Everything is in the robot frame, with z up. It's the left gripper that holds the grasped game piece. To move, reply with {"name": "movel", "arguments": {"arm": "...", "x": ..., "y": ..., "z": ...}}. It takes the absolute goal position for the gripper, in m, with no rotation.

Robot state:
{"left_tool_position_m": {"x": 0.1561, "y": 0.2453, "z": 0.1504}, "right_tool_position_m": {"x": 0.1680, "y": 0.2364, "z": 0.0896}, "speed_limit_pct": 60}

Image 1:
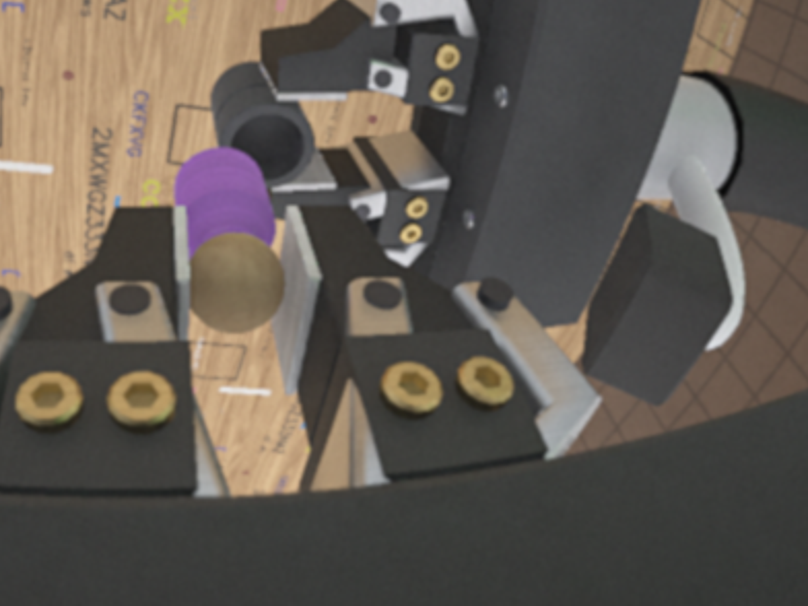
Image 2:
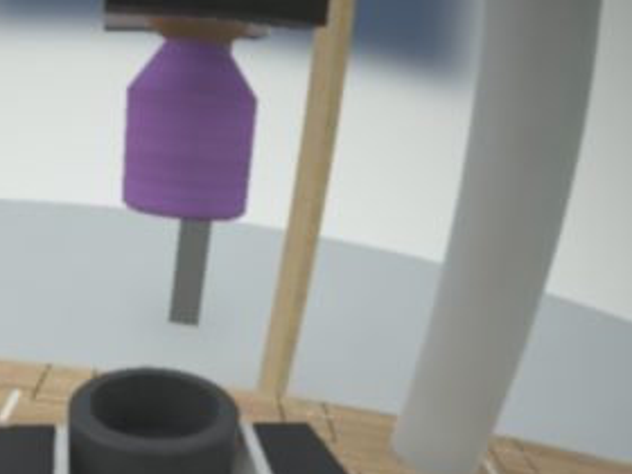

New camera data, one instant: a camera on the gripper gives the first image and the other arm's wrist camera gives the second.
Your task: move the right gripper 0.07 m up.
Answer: {"name": "movel", "arguments": {"arm": "right", "x": 0.1680, "y": 0.2364, "z": 0.1596}}
